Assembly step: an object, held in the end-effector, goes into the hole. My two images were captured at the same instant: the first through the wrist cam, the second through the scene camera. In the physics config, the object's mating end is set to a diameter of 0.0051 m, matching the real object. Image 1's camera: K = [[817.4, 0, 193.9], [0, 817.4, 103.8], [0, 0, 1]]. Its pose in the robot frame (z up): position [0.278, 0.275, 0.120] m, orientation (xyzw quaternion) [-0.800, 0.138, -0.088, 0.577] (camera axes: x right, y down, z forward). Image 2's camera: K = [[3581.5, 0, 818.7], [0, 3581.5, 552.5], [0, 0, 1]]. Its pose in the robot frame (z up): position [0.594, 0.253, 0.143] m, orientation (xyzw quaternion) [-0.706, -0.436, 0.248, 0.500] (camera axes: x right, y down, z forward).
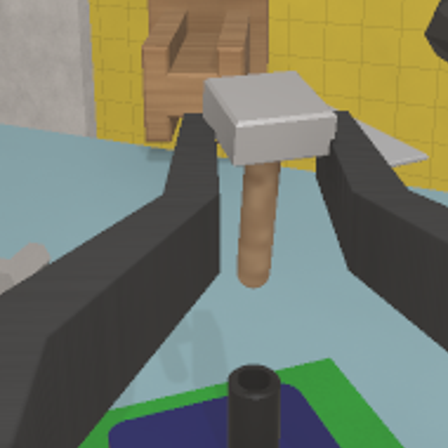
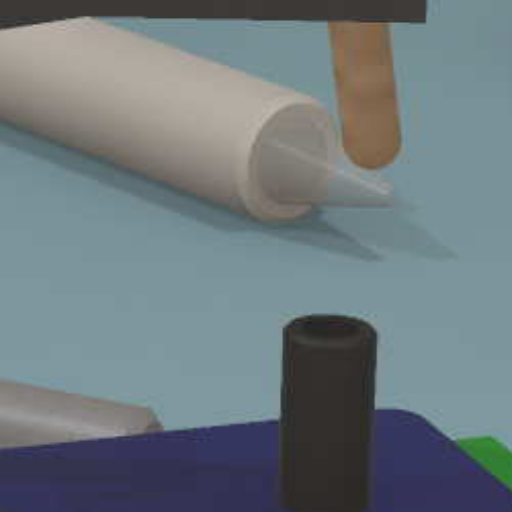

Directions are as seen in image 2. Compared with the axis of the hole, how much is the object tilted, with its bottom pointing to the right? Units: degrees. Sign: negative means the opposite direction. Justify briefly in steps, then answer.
Bottom at (374, 167)
10 mm back along its center line: (362, 56)
If it were straight, that would be at (379, 54)
The difference has a component of 17.0 px to the left
At about 11.85 px/mm, that's 17.0 / 11.85 = 1.4 mm
Its tail end leans asin(1.4 / 10) = 8° that way, so its bottom points to the right
Answer: 8
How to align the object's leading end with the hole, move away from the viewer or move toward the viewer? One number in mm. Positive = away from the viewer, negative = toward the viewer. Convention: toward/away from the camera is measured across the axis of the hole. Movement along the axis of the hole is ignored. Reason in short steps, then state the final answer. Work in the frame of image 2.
Image 2: bottom at (374, 167), hole at (330, 328)
Image 1: bottom at (252, 284), hole at (254, 379)
Let g be the gap along the axis, d the offset away from image 2's camera, and s the offset to the right in image 2
s ≈ 3.3 mm
In image 2 it looks 14.0 mm out along the axis: 0.94 g + 0.33 d = 14.0
In image 1 it looks -0.4 mm across the axis (right is positive): -1.0 d + 0.01 s = -0.4
Solving: g = 14.7 mm, d = 0.4 mm
Answer: -0.4
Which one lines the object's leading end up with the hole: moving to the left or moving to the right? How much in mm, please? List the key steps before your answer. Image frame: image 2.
Bottom at (374, 167), hole at (330, 328)
Gap along the axis ≈ 14.7 mm
Pushed straight in, it lands at (368, 328)
Its miss has a component of 37.4 px to the right
Scale that way ≈ 11.5 px/mm
Offset = 37.4 / 11.5 = 3.3 mm
Answer: Left, 3.3 mm
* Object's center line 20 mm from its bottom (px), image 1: (261, 171)
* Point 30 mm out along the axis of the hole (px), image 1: (255, 201)
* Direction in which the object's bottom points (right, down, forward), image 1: [-0.04, 0.89, 0.46]
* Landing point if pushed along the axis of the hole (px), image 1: (251, 366)
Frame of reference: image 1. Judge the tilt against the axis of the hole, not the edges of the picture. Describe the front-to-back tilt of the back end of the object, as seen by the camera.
Leaning toward the camera
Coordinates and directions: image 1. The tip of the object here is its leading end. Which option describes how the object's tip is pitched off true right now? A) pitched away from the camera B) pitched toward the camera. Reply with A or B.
A
